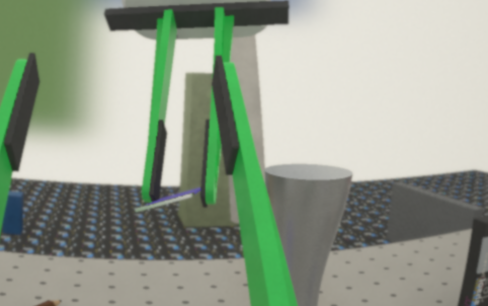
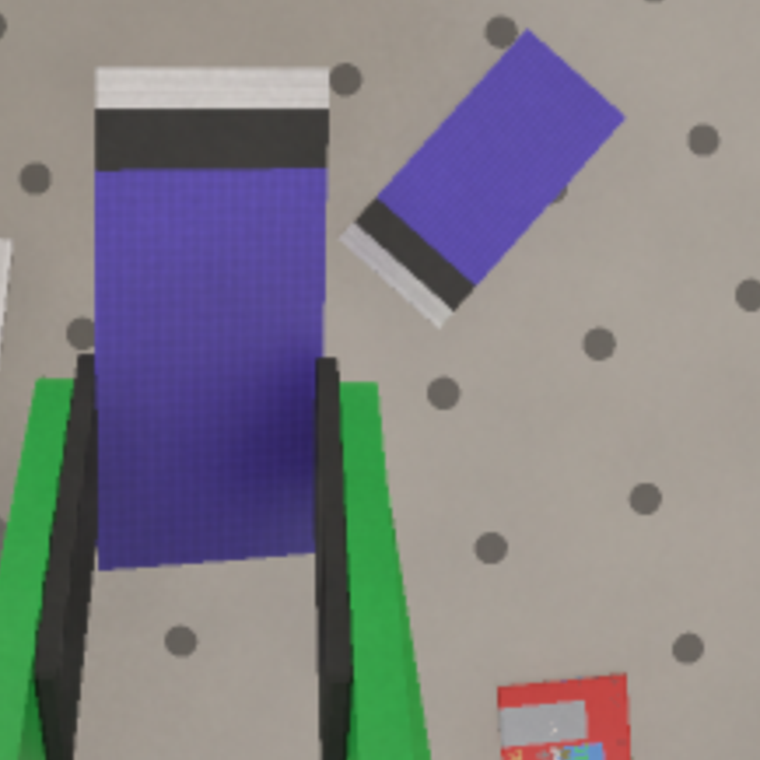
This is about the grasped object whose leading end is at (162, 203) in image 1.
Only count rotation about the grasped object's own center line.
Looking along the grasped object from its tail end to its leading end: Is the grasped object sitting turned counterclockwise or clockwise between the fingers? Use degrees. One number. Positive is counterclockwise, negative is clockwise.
-17
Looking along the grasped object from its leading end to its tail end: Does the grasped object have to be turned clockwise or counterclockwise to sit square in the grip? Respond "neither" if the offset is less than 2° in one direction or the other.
Clockwise
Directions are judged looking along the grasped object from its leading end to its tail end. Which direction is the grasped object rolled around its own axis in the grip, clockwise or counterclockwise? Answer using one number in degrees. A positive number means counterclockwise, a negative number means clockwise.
17
